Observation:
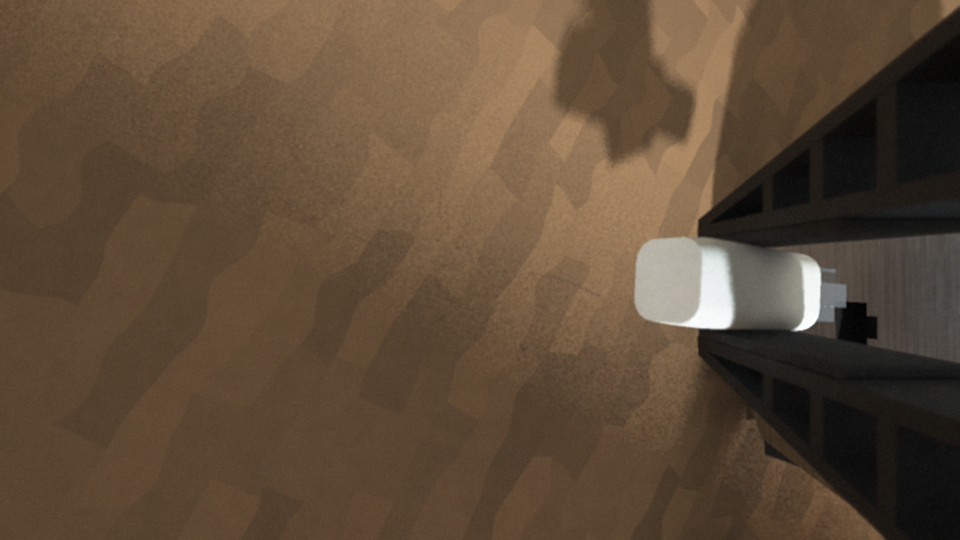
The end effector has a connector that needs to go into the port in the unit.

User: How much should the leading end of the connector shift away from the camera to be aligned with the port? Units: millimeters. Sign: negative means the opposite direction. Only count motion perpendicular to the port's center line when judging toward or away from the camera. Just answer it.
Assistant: 6.9
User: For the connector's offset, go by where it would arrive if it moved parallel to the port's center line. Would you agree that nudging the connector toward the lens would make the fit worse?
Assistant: Yes
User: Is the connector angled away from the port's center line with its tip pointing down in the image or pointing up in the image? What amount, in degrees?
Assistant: 5° down
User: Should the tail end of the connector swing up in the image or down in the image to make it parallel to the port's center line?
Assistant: Down
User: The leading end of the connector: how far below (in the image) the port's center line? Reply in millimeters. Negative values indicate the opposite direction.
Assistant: -8.1
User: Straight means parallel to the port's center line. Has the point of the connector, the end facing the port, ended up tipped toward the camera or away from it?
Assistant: Away from it
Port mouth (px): (850, 325)
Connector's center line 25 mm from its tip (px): (755, 288)
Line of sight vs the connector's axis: 25°
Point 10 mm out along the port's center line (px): (827, 328)
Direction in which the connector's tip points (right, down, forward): [0.86, 0.08, 0.50]
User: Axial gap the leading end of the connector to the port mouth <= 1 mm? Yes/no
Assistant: No
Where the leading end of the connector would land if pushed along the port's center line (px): (873, 290)
